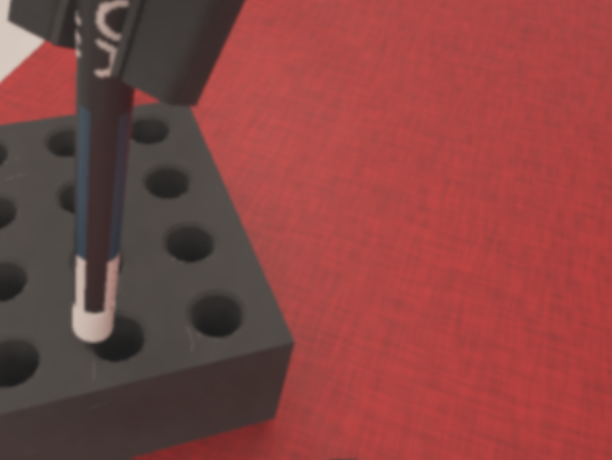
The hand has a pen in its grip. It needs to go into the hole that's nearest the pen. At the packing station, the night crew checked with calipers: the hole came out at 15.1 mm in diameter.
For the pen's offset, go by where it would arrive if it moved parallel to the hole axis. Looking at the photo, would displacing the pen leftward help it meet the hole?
No
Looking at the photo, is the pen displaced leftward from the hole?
Yes
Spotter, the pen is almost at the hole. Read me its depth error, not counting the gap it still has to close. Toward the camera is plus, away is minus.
-2 mm
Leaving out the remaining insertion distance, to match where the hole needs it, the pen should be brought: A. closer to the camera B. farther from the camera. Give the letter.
A
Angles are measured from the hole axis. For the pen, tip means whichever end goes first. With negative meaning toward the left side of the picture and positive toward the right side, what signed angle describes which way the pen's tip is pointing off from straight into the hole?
-10°
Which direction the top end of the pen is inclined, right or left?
It is inclined to the right.
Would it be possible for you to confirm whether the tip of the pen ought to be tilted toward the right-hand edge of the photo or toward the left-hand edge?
It ought to be tilted toward the right-hand edge.
